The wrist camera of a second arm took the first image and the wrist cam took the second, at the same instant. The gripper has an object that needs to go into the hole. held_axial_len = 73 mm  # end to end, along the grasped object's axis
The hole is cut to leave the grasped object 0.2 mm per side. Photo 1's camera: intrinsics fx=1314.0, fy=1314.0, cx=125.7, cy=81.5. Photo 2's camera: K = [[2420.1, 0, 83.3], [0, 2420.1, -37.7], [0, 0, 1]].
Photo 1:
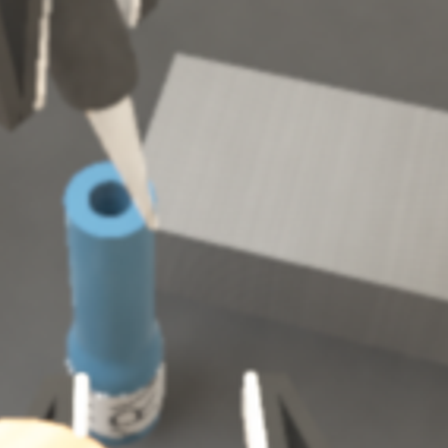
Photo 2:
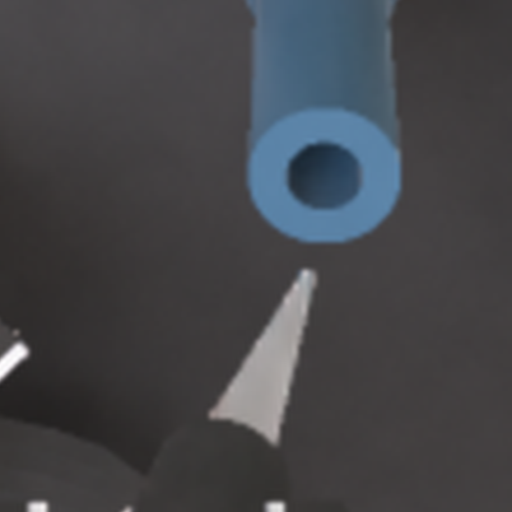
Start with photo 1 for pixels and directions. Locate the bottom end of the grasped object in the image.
[152, 225]
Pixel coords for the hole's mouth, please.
[110, 199]
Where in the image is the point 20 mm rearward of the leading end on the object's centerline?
[124, 149]
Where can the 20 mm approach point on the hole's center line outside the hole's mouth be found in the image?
[107, 112]
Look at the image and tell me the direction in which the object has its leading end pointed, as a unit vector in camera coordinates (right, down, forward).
[0.19, 0.57, 0.80]
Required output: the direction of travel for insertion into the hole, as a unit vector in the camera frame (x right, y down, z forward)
[0.01, 0.64, 0.77]
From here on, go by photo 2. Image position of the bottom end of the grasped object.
[307, 276]
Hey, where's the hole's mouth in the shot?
[324, 176]
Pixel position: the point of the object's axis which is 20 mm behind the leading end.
[264, 379]
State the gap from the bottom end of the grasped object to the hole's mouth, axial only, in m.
0.002
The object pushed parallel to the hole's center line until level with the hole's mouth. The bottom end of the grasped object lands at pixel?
[307, 262]
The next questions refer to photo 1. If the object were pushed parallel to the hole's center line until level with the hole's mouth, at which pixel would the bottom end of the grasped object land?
[152, 234]
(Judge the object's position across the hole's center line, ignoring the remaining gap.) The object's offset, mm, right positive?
6 mm
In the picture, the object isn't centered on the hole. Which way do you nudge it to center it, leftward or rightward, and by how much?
Leftward, 6 mm
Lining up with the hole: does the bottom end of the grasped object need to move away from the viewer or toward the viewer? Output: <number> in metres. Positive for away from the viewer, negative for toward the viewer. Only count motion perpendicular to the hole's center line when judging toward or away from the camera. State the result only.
0.006
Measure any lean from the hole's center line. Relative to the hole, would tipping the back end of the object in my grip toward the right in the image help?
Yes
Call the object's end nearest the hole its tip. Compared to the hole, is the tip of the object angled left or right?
Right.
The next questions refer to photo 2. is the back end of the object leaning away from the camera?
no
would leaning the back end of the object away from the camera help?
yes
